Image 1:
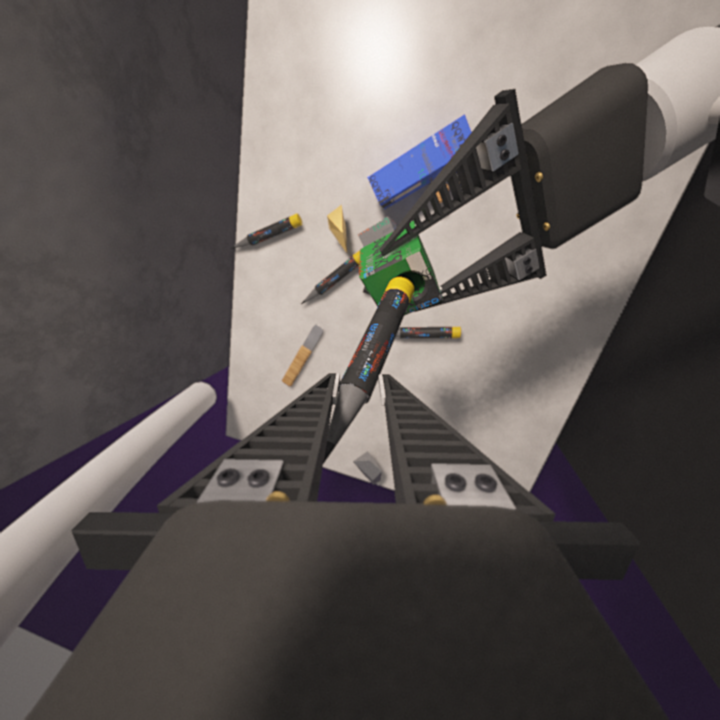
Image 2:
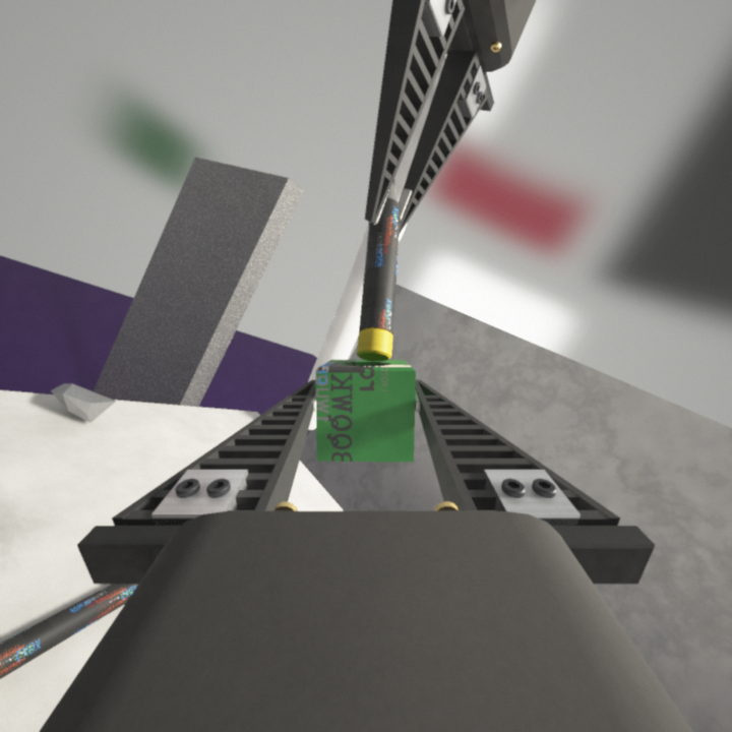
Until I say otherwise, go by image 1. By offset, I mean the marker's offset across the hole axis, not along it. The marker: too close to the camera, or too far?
Too close

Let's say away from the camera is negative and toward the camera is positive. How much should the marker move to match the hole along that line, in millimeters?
-2 mm

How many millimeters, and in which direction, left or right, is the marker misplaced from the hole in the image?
6 mm, left

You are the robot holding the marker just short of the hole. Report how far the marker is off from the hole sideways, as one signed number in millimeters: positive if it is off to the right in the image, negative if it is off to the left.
-6 mm

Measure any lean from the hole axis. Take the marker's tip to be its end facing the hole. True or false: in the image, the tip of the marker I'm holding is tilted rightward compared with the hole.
True

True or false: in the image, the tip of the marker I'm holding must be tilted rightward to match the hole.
False
